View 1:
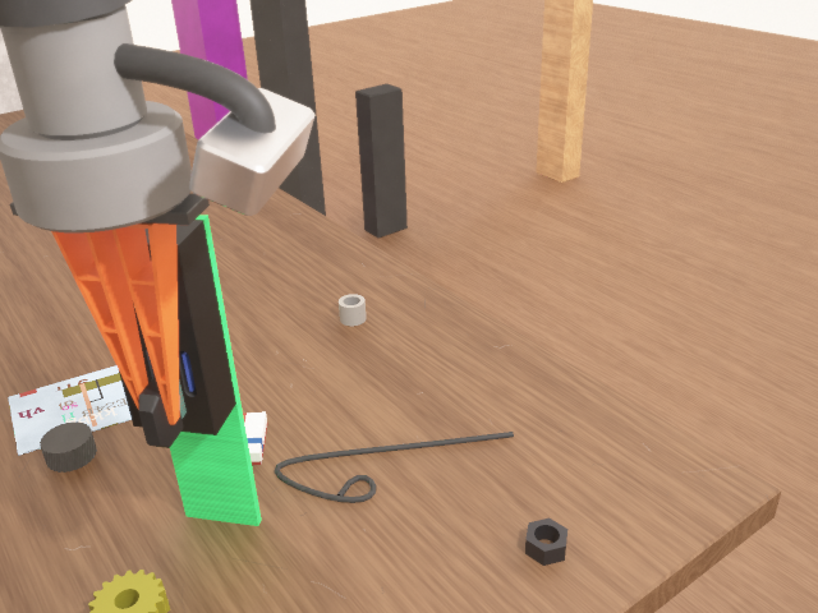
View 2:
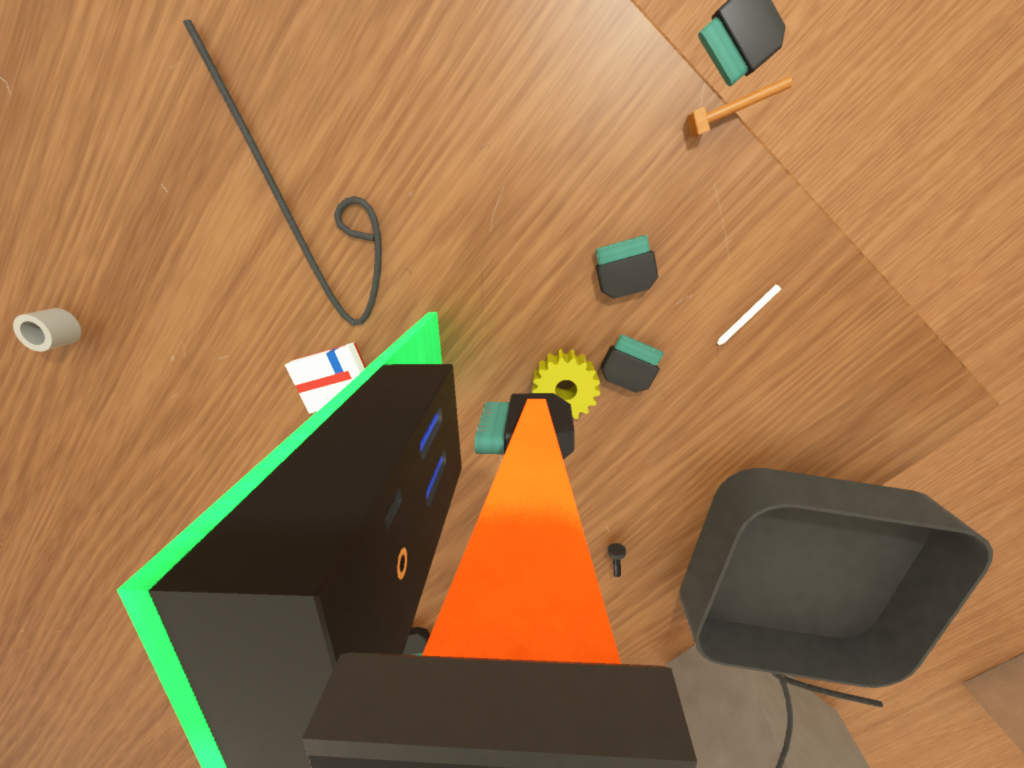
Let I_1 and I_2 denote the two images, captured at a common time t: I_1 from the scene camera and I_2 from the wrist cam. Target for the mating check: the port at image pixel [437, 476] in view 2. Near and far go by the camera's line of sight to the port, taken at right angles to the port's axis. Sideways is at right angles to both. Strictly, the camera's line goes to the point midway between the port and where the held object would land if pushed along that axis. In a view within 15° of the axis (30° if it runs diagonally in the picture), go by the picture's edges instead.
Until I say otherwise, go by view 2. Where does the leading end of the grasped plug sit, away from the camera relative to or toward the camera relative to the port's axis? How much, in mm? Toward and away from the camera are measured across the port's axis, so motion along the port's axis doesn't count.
toward, 11.9 mm

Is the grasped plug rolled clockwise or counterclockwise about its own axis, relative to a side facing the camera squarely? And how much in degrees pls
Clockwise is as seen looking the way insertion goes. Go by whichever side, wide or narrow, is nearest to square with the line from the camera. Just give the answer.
counterclockwise, 27 degrees

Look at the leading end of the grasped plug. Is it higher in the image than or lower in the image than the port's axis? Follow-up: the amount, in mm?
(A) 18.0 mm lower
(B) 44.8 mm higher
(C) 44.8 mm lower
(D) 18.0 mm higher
D

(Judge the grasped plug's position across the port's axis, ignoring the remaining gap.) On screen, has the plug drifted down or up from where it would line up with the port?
Up
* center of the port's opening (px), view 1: (156, 371)
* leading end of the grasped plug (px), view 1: (176, 392)
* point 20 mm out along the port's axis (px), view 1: (139, 392)
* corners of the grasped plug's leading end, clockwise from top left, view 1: (166, 368), (177, 369), (187, 414), (176, 413)
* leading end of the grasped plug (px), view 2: (481, 426)
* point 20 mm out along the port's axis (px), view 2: (490, 476)
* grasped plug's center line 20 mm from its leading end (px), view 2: (538, 426)
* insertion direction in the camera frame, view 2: [-1.00, 0.00, 0.07]
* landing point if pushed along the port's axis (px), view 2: (430, 425)
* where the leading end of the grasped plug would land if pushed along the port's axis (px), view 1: (190, 373)
